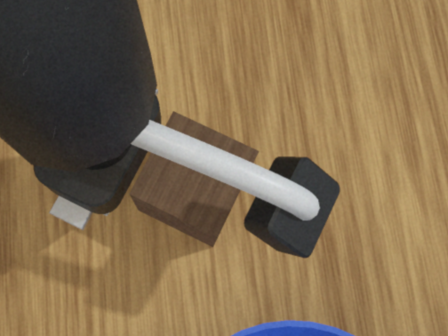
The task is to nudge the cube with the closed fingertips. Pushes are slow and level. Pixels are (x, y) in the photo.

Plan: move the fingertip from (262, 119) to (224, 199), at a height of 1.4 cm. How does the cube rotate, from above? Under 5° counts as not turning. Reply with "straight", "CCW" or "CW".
CW

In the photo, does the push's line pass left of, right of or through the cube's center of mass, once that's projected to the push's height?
Right of it

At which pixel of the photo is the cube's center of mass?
(194, 182)
